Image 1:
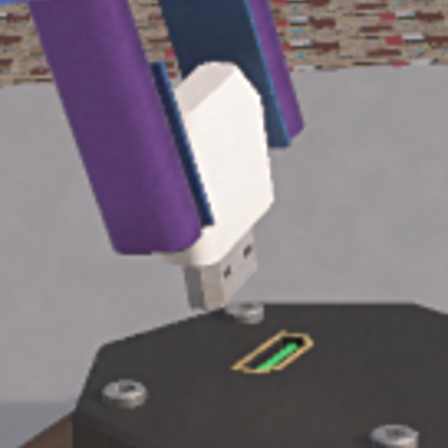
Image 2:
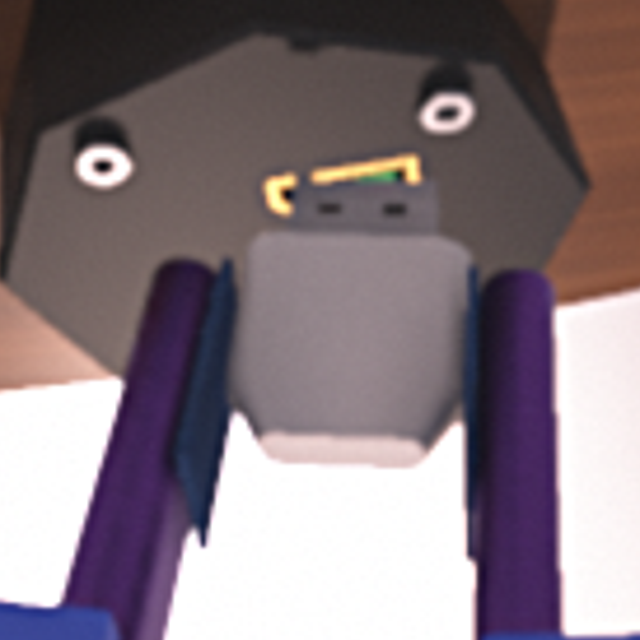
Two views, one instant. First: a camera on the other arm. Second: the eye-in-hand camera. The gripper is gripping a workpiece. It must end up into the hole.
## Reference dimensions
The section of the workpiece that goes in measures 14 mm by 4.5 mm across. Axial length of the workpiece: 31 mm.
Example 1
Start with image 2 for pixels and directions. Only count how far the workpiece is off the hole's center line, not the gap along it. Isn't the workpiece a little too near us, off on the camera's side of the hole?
Yes
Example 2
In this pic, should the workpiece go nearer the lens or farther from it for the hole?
Farther
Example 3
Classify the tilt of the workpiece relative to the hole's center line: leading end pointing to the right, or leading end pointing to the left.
Right
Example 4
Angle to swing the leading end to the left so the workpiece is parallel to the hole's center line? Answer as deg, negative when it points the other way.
13.8
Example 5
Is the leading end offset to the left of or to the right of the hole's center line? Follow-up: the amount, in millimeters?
2.2 mm right
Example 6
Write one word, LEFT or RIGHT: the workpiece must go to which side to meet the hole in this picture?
LEFT
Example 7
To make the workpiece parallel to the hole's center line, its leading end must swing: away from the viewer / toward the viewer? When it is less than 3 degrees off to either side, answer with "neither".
neither
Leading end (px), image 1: (227, 285)
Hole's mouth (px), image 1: (277, 353)
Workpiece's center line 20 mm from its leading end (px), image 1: (208, 161)
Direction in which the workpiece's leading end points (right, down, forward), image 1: [0.24, 0.77, 0.59]
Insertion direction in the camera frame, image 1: [0.09, 0.89, 0.44]
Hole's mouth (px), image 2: (344, 189)
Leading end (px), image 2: (366, 191)
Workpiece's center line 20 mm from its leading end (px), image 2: (350, 352)
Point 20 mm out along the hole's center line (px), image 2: (376, 334)
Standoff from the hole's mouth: 8.5 mm
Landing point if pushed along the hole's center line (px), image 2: (353, 132)
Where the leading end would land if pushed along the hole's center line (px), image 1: (227, 340)
